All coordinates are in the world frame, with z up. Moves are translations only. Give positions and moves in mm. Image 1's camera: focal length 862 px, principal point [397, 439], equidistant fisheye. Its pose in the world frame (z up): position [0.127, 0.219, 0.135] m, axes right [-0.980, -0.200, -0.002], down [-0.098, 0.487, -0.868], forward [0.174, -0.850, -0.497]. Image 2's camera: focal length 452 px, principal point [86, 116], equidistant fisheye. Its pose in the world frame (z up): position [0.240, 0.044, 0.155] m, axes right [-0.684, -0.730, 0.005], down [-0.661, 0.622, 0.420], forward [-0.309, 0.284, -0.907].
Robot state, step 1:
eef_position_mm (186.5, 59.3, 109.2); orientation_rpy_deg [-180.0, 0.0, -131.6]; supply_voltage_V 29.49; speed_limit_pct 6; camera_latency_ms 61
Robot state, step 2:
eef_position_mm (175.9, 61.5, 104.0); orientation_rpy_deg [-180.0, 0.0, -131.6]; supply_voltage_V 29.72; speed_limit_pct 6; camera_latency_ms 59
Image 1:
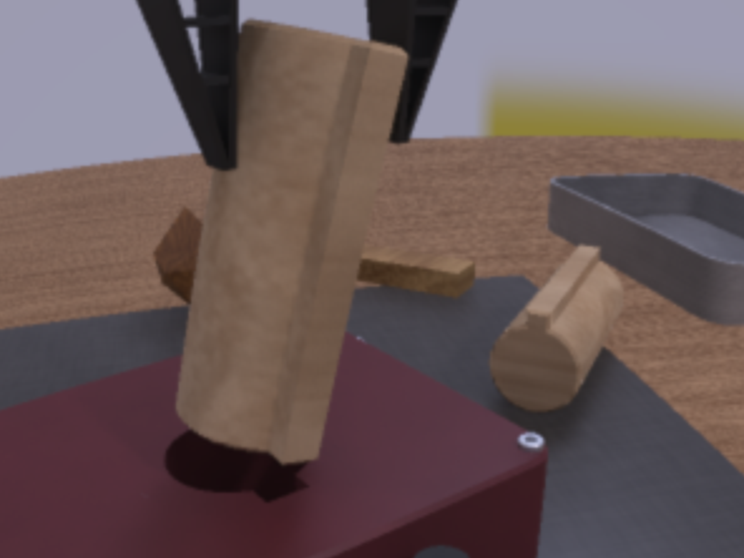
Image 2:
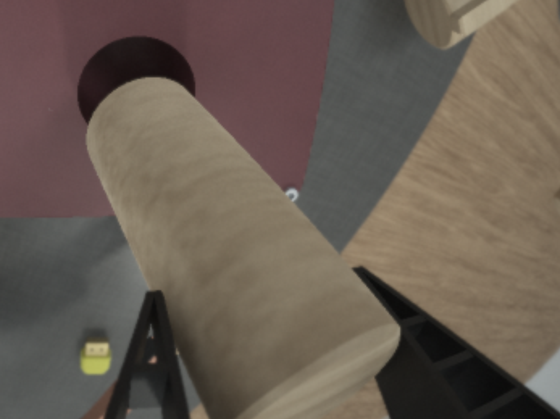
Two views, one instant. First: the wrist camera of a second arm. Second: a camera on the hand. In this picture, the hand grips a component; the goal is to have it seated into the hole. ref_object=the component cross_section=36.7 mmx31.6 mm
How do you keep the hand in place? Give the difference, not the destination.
(0.0, 0.0, 0.0)
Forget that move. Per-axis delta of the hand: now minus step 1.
(-10.6, 2.2, -5.2)
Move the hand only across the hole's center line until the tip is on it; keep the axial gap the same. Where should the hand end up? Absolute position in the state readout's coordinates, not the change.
(180.7, 57.9, 104.0)
